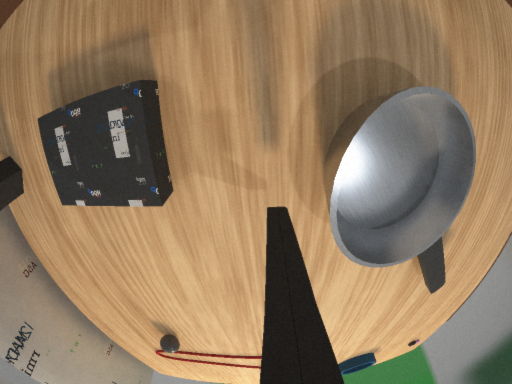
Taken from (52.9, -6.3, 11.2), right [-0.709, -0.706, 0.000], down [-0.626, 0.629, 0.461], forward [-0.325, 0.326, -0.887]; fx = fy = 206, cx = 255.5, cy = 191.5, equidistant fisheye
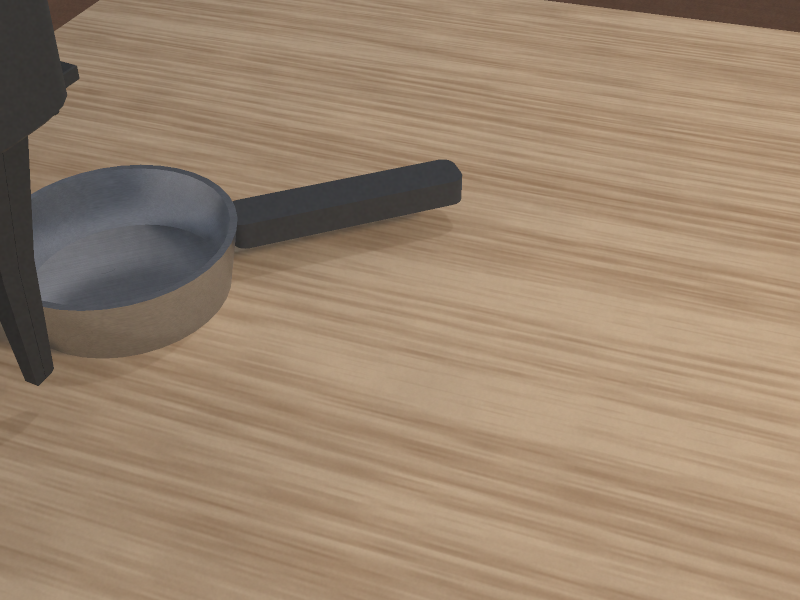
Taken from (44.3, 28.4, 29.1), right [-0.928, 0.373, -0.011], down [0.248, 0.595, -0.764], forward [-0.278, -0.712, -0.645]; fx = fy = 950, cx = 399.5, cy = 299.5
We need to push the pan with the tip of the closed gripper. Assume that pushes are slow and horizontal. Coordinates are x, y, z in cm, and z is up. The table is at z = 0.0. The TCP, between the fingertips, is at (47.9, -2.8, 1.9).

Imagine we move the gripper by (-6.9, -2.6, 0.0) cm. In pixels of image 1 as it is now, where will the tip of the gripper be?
(369, 244)

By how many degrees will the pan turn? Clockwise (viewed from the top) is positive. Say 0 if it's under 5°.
-29
